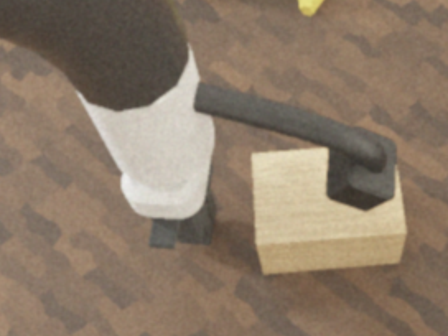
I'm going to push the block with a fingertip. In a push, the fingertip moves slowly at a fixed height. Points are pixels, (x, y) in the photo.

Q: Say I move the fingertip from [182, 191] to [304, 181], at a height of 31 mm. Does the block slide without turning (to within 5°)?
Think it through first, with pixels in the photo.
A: In the photo, it goes mostly right.
The center of mass is at [327, 209]. Projected to the push's height, it's at [327, 204].
The push's line passes above the center of mass.
Pushing right, above the center of mass, turns it clockwise.
Answer: No
